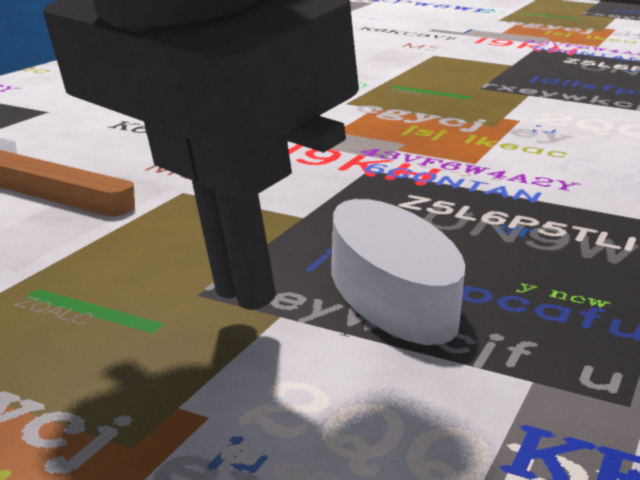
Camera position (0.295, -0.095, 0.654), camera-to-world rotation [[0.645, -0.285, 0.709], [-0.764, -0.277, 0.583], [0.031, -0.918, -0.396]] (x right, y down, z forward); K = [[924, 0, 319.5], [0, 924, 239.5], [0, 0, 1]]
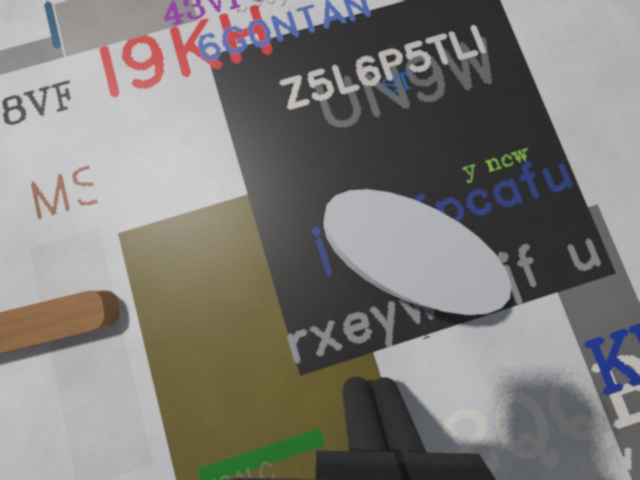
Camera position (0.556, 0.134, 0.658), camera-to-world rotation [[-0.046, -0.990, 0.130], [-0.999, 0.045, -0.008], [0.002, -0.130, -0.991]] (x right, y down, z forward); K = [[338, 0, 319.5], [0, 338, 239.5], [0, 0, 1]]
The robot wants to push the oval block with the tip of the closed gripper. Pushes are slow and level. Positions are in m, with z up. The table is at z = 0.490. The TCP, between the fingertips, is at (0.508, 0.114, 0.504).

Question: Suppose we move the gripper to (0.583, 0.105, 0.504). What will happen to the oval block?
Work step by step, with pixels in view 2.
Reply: The push goes from (370, 392) to (378, 221).
In view 2, it goes mostly up.
The center of mass is at (409, 253).
The push's line passes left of the center of mass.
Pushing up, left of the center of mass, turns it clockwise.
Answer: It slides, and turns clockwise by about 40° (seen from above).

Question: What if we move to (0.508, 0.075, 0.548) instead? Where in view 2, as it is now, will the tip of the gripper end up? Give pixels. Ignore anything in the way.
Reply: (519, 431)

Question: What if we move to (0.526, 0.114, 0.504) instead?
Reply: (367, 350)

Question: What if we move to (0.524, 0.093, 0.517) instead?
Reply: (425, 358)
